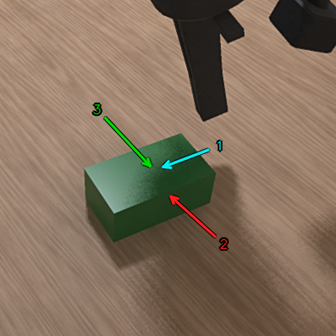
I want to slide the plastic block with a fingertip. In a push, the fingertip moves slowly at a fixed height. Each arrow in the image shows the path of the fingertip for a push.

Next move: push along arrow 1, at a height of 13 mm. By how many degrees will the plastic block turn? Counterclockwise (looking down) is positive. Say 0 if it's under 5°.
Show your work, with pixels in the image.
The push goes from (208, 149) to (163, 166).
In the image, it goes mostly left.
The center of mass is at (148, 186).
The push's line passes above the center of mass.
Pushing left, above the center of mass, turns it counterclockwise.
Answer: 14
